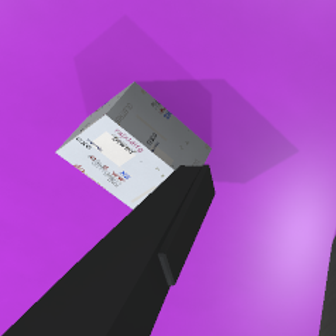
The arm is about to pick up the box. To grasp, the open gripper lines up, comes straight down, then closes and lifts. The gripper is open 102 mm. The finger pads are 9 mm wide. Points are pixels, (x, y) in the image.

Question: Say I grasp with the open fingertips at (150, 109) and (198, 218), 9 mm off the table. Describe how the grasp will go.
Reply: A finger hits the box on the way in.
